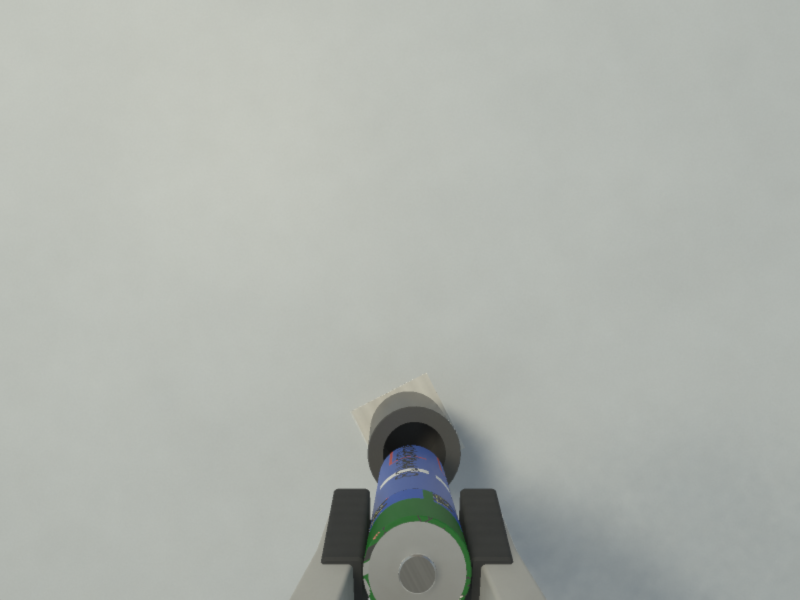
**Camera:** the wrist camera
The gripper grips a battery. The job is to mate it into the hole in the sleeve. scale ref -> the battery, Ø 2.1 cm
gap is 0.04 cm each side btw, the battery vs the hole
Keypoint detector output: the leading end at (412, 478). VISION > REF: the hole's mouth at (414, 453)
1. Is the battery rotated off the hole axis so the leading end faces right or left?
right

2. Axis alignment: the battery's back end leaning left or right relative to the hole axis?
left

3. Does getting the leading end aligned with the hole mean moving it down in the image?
no

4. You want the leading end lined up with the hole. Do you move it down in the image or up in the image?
up

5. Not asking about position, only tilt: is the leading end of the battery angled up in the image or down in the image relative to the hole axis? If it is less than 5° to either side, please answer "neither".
neither

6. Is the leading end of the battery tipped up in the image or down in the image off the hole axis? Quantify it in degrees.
1° down
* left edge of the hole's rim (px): (382, 454)
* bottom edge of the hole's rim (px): (414, 485)
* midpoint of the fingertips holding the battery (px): (414, 525)
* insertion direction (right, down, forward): [-0.04, 0.05, 1.00]
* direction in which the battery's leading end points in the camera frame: [0.00, 0.07, 1.00]

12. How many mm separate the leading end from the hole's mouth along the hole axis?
Unclear when looking along the axis: roughly 6 to 26 mm. A look from the side would help.
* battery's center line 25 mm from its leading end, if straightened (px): (417, 504)
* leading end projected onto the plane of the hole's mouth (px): (409, 467)
